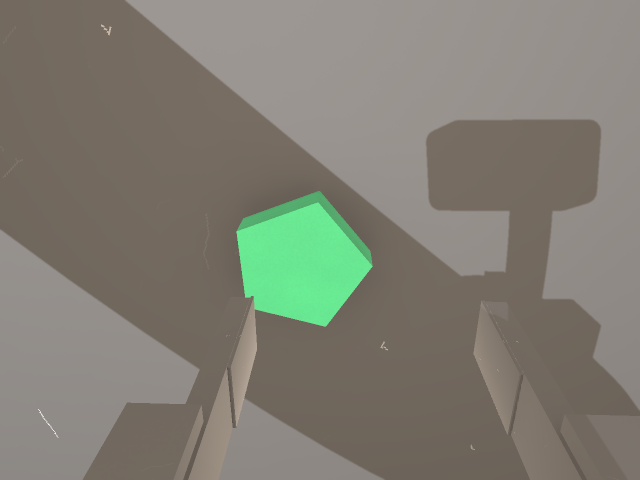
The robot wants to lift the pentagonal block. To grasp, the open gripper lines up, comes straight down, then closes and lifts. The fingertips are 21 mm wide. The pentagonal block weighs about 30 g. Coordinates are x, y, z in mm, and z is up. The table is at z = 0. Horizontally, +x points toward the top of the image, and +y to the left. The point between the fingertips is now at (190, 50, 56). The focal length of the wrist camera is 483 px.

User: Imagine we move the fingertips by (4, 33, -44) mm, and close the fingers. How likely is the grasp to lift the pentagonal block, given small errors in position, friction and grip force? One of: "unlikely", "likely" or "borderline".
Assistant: borderline
